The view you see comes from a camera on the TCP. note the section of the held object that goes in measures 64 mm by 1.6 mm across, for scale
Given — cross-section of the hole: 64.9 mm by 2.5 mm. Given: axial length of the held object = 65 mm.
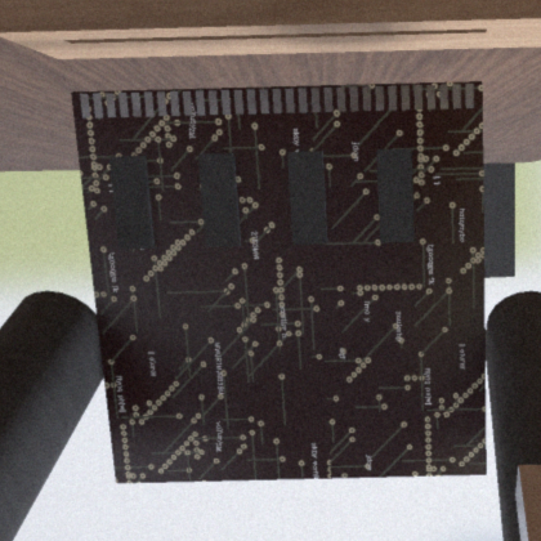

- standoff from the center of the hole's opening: 7.5 mm
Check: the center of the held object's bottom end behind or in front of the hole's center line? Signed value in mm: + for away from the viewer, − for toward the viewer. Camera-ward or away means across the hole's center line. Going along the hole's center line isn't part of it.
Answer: -0.1
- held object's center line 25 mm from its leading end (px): (287, 247)
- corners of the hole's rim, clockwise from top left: (65, 39), (485, 28), (484, 32), (73, 43)
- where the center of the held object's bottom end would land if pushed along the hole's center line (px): (274, 36)
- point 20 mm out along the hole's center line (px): (284, 169)
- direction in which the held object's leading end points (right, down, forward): [-0.02, -0.98, -0.19]
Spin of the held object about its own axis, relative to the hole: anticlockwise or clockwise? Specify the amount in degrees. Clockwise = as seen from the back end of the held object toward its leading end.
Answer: 0°
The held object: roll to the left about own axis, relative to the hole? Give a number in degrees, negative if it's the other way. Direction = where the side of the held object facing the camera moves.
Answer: 0
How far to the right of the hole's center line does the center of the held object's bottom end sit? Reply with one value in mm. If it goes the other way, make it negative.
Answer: -0.4
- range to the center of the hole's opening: 12.3 cm
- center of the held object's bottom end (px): (277, 87)
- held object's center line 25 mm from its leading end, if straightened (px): (287, 247)
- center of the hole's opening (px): (276, 36)
